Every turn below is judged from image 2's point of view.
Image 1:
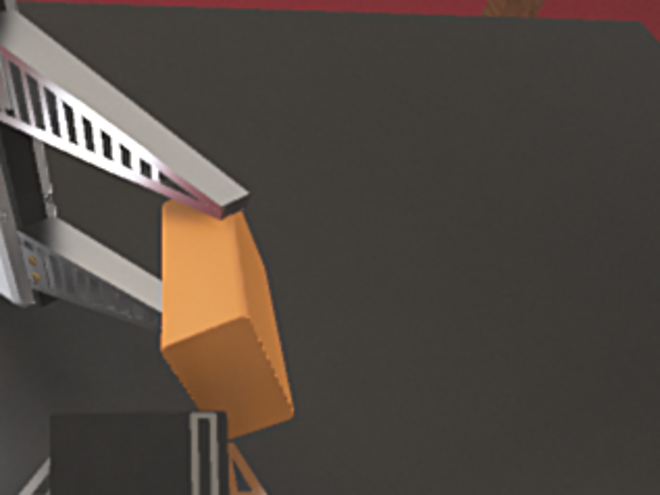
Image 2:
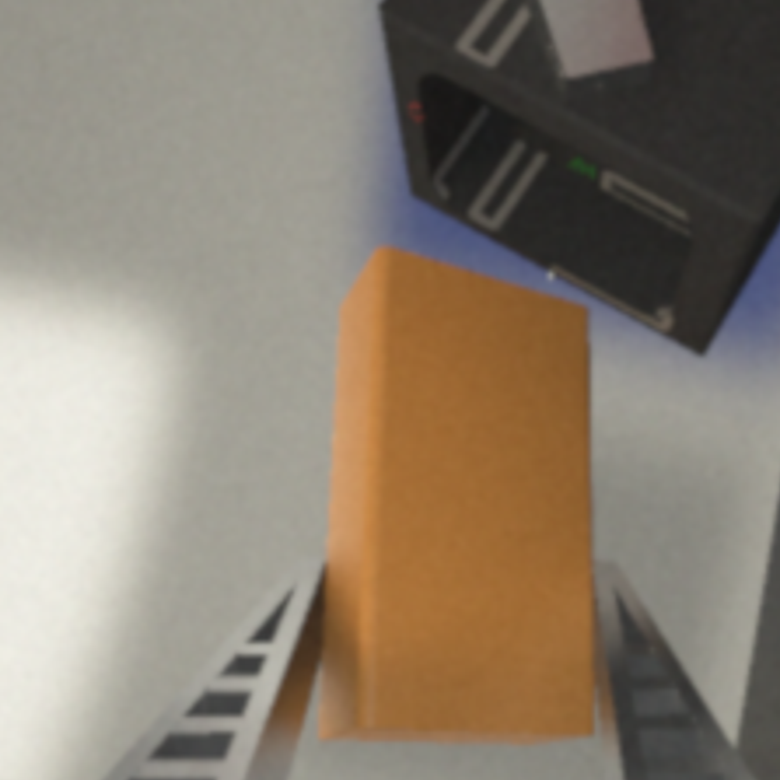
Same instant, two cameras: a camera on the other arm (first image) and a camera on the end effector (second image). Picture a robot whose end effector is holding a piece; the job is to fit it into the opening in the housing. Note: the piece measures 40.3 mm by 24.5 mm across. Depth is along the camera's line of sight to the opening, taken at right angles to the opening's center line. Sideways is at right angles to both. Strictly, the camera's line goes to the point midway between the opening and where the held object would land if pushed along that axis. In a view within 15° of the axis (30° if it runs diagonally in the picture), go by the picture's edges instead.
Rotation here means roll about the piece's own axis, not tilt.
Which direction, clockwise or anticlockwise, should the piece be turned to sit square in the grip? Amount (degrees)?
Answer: Anticlockwise, 26°
